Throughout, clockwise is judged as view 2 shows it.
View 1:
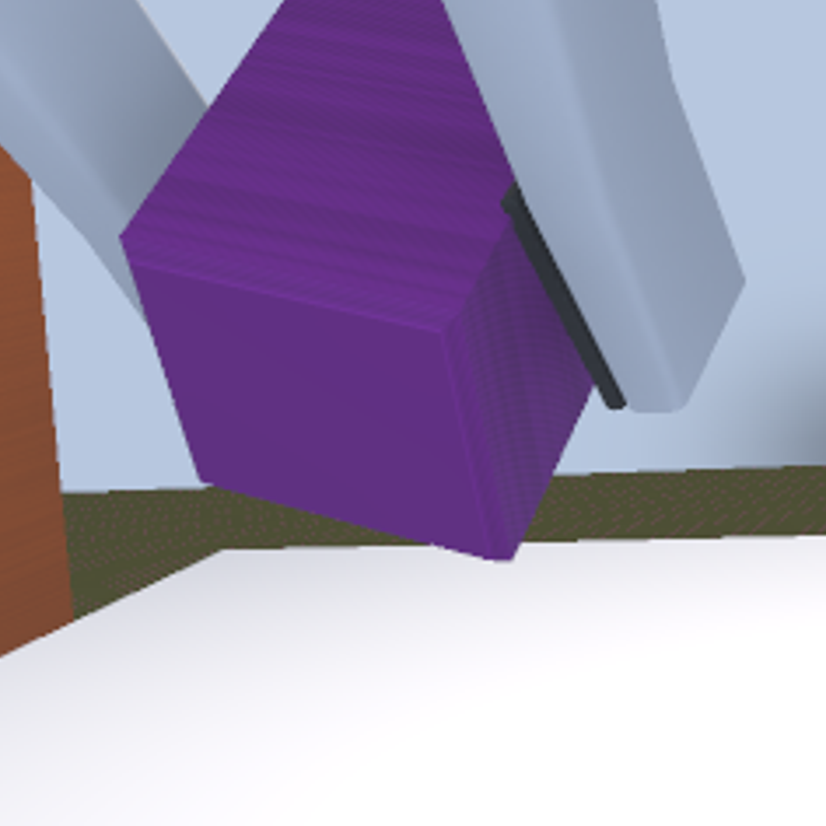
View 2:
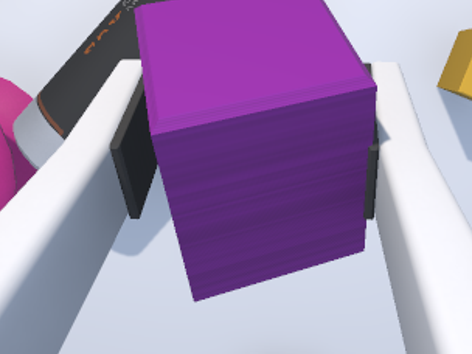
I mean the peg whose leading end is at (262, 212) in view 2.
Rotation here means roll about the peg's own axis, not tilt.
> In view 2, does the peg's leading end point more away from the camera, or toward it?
away

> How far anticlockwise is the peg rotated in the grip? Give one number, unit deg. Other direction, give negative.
19
